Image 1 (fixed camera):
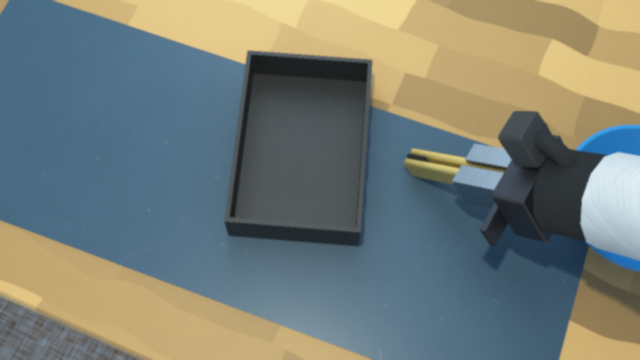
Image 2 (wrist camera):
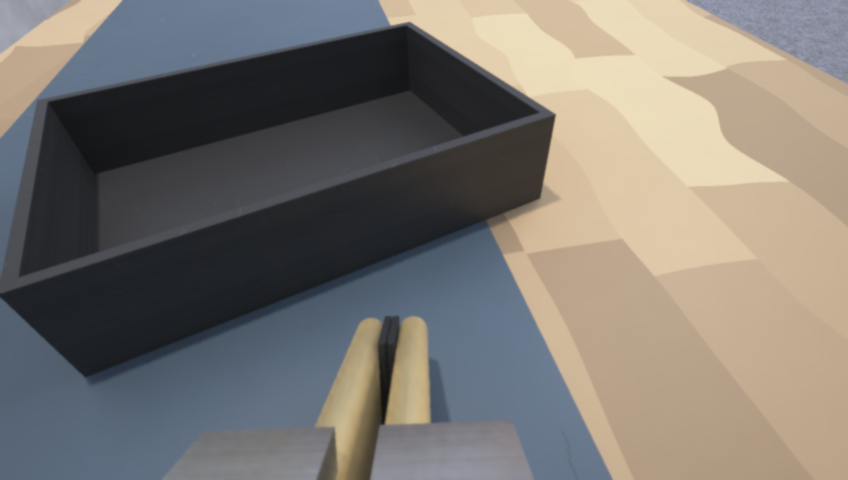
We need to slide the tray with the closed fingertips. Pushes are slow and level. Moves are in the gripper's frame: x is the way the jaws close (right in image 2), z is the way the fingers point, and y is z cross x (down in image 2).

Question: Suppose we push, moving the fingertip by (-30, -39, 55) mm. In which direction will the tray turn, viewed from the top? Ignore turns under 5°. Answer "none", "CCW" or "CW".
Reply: none

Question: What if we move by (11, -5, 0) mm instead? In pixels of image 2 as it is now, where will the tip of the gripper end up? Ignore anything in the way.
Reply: (431, 334)
